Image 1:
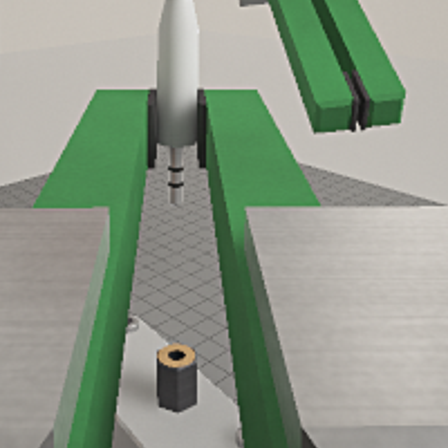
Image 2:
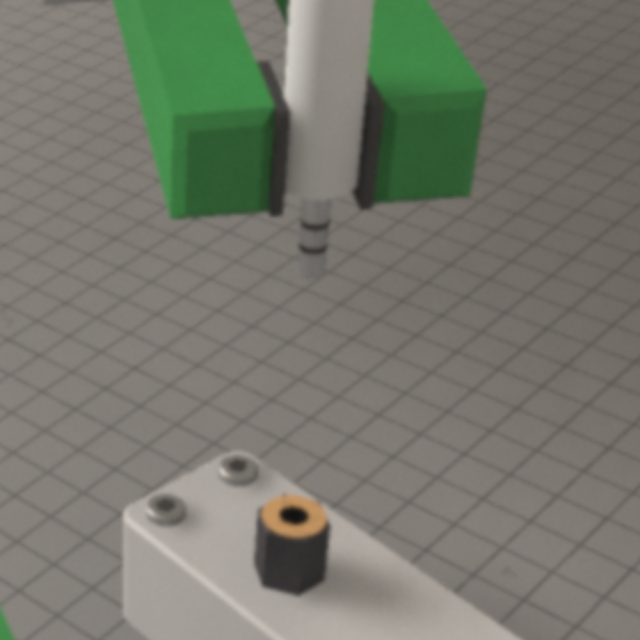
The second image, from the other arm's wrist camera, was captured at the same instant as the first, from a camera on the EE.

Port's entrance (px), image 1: (176, 355)
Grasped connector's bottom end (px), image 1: (175, 203)
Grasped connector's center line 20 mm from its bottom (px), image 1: (176, 115)
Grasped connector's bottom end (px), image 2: (311, 274)
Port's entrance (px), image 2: (294, 515)
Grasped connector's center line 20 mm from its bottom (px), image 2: (321, 136)
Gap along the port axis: 0.0382 m
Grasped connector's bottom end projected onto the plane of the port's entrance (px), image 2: (291, 501)
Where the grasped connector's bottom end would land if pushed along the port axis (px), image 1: (175, 363)
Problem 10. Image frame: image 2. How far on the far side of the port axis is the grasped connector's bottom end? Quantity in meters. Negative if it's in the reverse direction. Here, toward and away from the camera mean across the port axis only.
0.0030
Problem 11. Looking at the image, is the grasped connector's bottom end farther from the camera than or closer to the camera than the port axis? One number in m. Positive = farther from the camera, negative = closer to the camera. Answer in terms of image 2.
0.0030
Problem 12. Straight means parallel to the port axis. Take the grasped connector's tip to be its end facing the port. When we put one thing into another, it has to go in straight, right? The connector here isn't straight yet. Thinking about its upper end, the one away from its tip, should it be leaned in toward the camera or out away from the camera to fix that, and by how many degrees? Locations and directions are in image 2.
Out away from the camera, 2 degrees.
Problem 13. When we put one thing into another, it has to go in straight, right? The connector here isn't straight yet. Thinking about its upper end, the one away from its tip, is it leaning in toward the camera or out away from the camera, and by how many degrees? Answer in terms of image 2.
In toward the camera, 2 degrees.
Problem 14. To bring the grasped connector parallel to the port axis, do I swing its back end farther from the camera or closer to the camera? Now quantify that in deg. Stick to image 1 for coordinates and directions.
2 degrees closer
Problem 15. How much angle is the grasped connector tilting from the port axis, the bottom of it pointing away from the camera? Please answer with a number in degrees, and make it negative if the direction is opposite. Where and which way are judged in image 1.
-2
